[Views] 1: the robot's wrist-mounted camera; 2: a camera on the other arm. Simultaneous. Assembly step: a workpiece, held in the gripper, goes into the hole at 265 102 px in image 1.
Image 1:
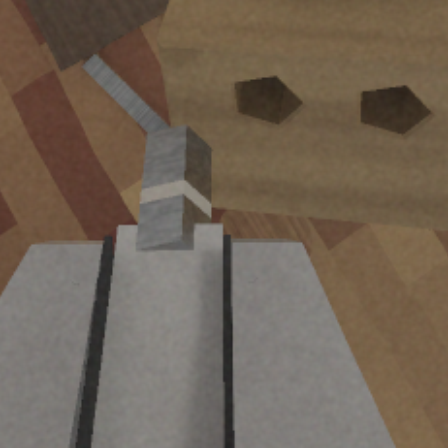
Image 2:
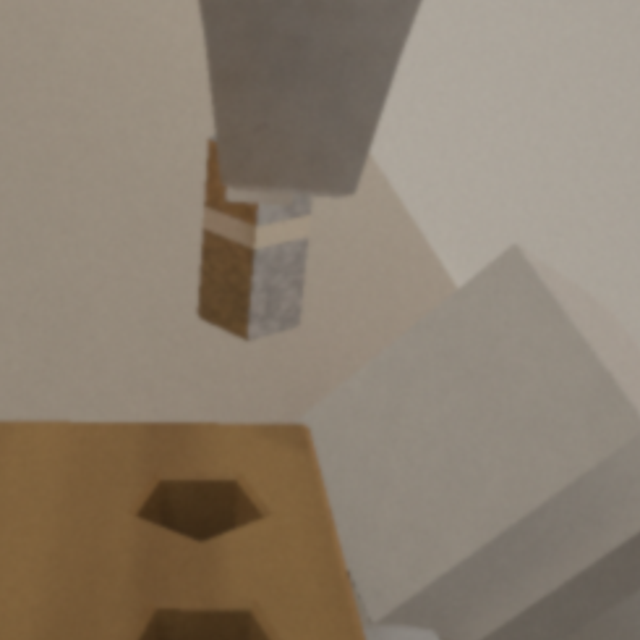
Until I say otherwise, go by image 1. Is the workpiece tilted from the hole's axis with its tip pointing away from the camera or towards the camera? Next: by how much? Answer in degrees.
5° away
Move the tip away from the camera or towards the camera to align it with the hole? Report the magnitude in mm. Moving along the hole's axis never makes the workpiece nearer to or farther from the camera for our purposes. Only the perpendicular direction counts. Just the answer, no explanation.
2.0 mm away
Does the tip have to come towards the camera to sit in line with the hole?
no
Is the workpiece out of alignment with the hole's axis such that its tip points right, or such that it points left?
left
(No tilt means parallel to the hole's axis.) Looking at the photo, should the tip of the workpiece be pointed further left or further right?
It should be pointed further right.
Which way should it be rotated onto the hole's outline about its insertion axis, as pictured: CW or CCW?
CCW
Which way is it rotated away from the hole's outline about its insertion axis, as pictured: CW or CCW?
CW
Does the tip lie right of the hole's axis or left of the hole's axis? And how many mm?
9.8 mm left
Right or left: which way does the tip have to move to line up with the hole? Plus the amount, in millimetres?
9.8 mm right
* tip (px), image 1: (176, 146)
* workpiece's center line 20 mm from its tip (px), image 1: (167, 310)
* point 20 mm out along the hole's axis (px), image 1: (242, 244)
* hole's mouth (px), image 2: (199, 501)
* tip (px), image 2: (248, 314)
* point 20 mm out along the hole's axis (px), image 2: (202, 236)
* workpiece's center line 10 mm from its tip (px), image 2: (257, 199)
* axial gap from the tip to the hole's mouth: 11.0 mm
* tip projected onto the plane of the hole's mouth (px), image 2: (246, 444)
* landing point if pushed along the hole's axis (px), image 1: (194, 76)
